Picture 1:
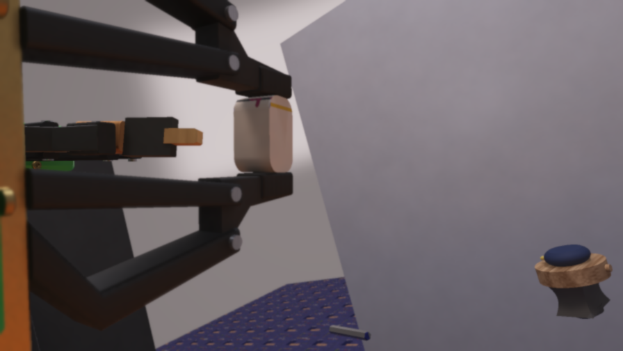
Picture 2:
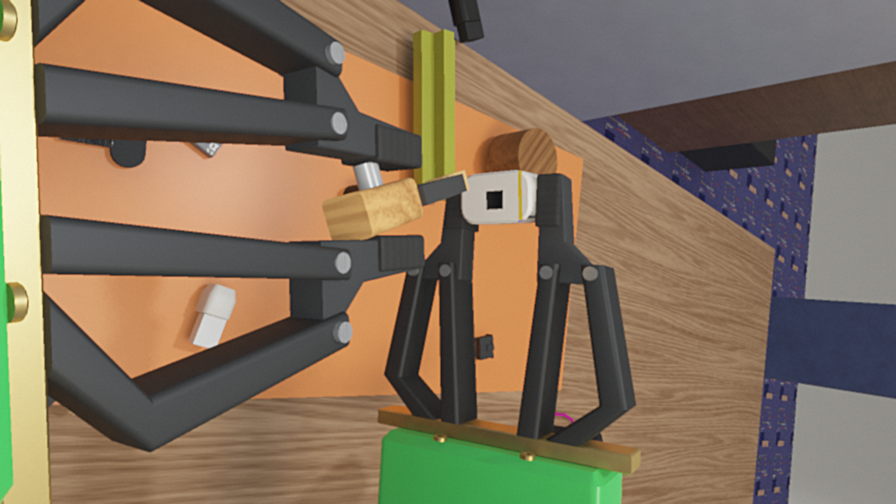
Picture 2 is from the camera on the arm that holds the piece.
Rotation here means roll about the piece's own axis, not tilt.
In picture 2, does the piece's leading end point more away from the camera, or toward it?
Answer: away
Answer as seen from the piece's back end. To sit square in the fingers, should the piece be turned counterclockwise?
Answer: no
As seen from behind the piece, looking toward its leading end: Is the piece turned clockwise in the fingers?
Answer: no
